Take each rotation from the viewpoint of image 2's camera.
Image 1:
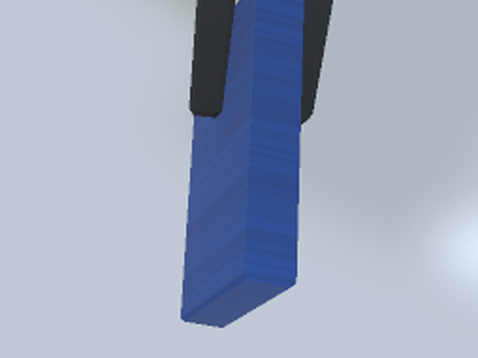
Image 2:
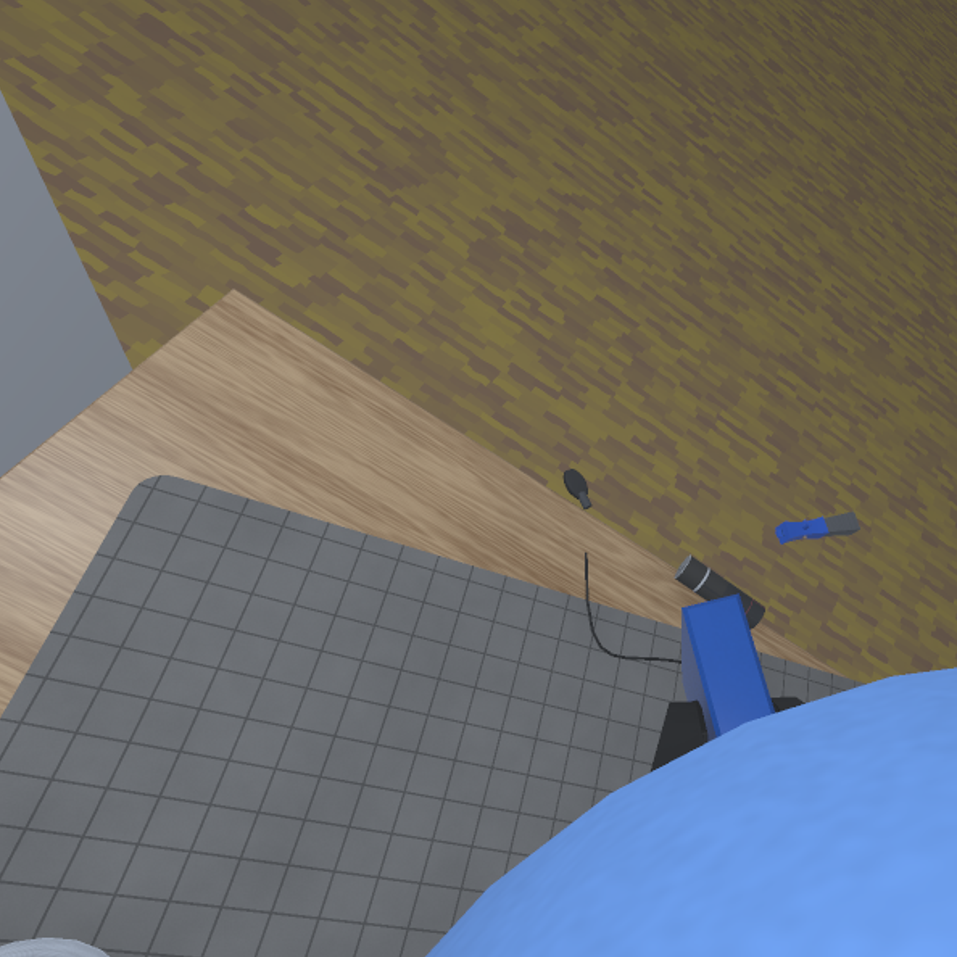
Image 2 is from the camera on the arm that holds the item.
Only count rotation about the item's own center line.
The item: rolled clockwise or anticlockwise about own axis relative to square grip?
anticlockwise

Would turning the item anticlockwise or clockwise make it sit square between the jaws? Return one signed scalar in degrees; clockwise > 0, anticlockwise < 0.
12

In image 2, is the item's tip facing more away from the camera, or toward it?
away
